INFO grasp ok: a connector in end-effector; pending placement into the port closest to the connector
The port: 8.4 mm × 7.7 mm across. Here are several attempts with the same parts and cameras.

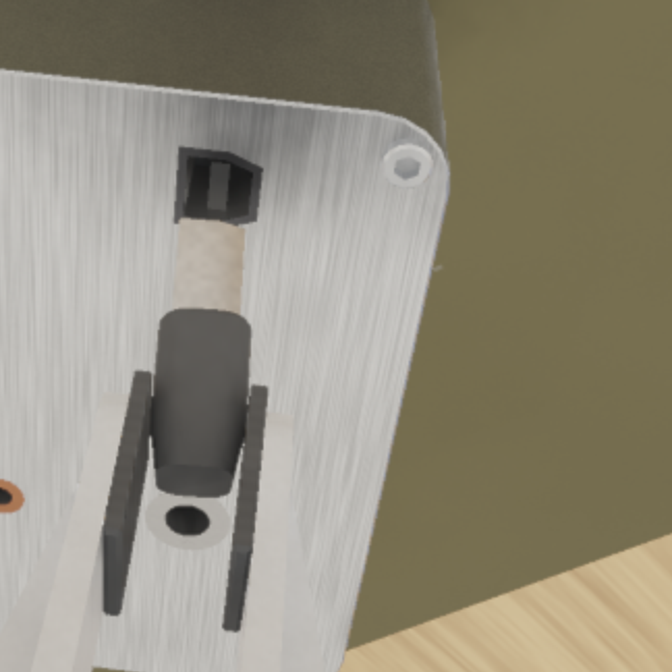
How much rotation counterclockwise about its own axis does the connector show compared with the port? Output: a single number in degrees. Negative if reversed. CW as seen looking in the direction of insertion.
0
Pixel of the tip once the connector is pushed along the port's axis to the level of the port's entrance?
(217, 204)
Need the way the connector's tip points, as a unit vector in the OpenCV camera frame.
[0.07, -0.87, 0.48]
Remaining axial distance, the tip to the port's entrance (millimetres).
7.0 mm

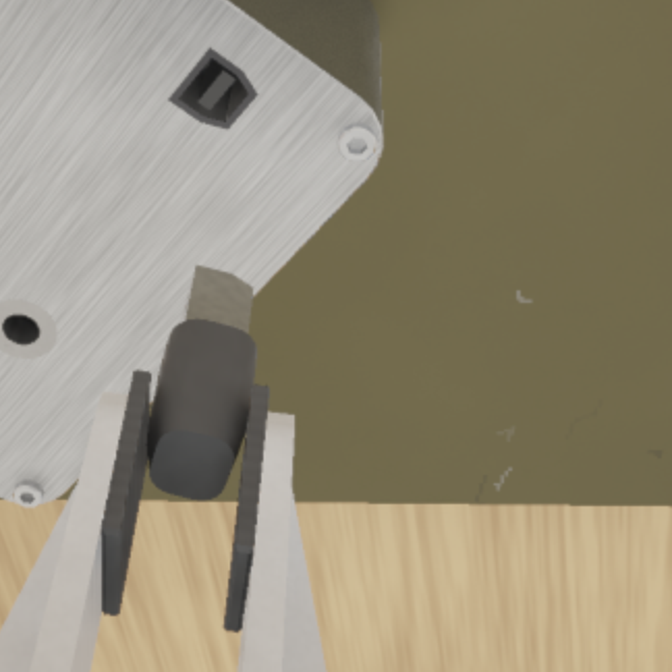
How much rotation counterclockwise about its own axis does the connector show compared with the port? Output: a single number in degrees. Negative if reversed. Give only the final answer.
22
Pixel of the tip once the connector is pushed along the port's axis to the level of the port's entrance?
(245, 124)
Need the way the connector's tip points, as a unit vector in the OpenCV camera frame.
[0.11, -0.58, 0.81]
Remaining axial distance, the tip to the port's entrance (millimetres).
44.1 mm

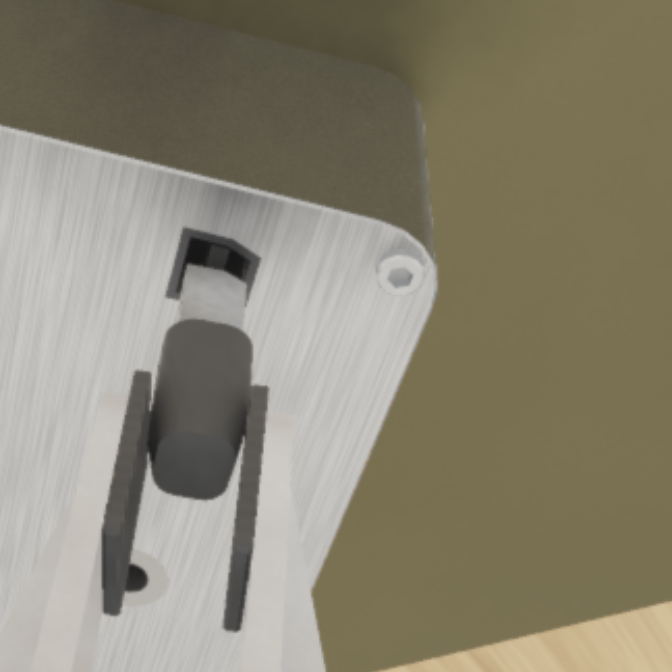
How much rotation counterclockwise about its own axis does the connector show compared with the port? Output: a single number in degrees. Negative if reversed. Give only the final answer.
2
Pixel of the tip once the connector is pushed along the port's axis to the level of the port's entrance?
(213, 284)
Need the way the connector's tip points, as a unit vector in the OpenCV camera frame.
[0.08, -0.59, 0.81]
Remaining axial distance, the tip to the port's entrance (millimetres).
2.4 mm

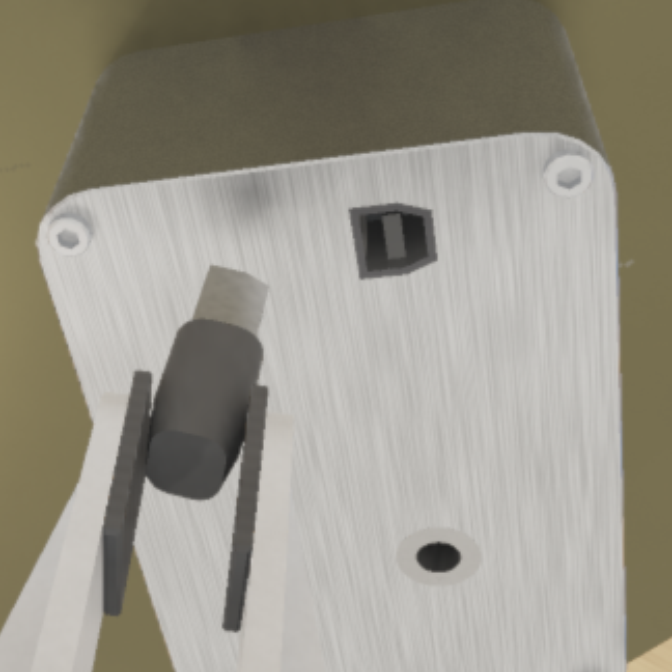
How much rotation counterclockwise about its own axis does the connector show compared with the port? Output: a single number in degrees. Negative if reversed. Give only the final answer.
-20
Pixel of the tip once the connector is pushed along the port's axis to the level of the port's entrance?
(242, 246)
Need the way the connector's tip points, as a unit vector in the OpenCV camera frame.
[0.20, -0.58, 0.79]
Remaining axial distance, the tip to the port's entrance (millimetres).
10.9 mm

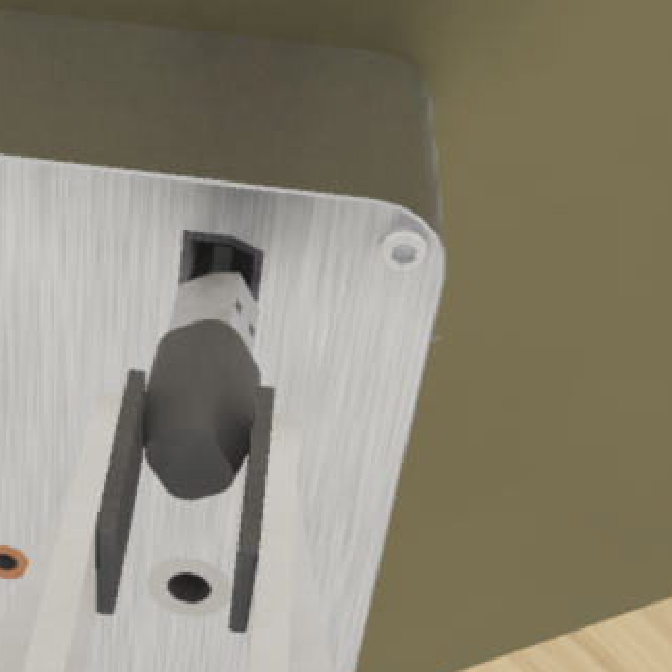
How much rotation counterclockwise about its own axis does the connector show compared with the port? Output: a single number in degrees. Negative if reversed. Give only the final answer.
31
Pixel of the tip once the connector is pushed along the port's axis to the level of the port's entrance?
(224, 285)
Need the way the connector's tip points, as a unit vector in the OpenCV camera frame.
[0.14, -0.56, 0.81]
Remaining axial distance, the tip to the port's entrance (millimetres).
3.0 mm

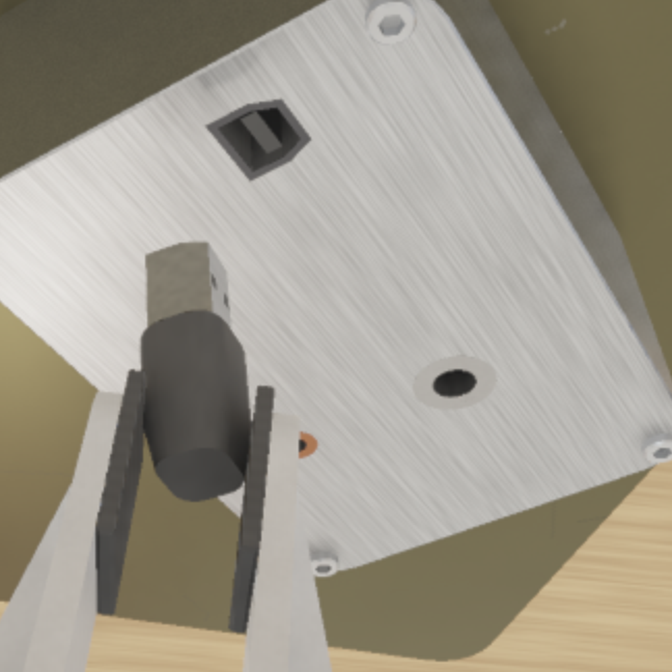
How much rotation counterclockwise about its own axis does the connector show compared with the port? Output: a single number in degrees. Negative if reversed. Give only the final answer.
-9
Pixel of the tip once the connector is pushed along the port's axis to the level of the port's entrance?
(187, 171)
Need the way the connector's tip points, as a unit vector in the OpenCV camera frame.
[-0.04, -0.75, 0.67]
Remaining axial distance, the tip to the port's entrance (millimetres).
16.7 mm

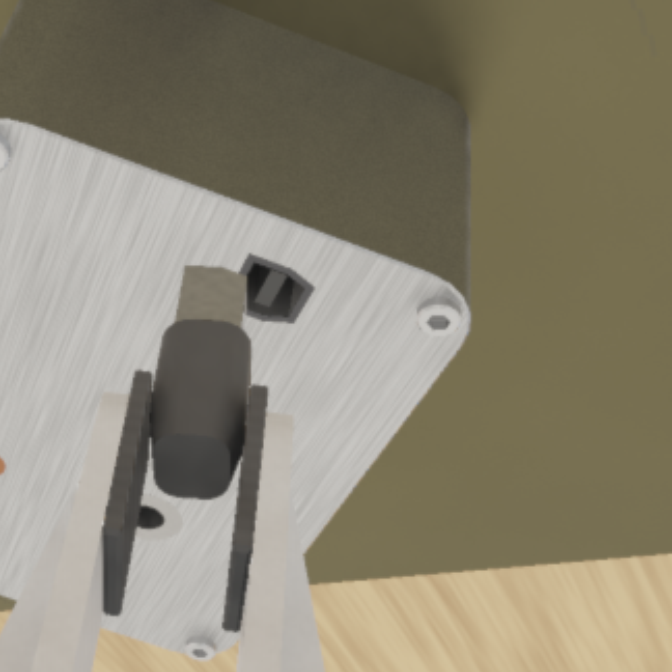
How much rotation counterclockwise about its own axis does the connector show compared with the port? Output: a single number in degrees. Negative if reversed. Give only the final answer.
20
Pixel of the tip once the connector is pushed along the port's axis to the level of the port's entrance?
(230, 226)
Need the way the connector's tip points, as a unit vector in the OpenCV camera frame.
[0.10, -0.60, 0.79]
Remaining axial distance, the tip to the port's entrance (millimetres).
12.1 mm

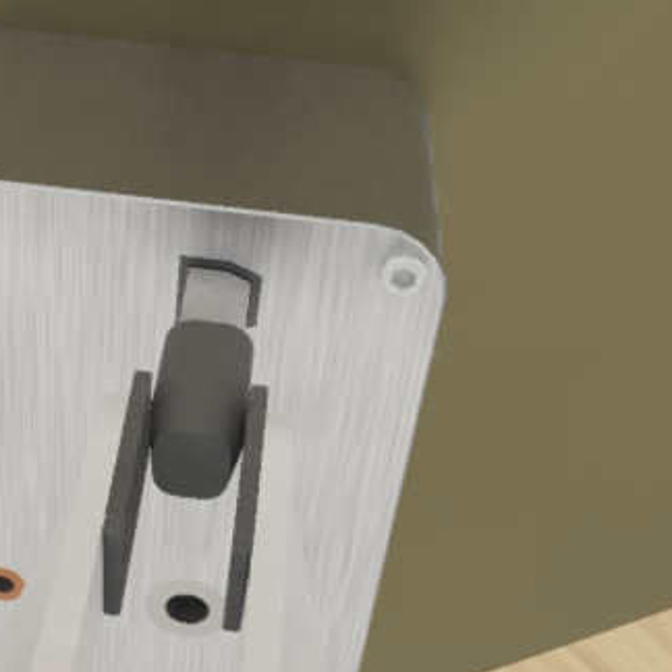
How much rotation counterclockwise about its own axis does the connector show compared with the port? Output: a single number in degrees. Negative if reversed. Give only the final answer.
0
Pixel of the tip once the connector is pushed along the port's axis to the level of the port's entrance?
(218, 296)
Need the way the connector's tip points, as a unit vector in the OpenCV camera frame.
[0.11, -0.58, 0.81]
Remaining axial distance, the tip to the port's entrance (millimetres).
0.1 mm
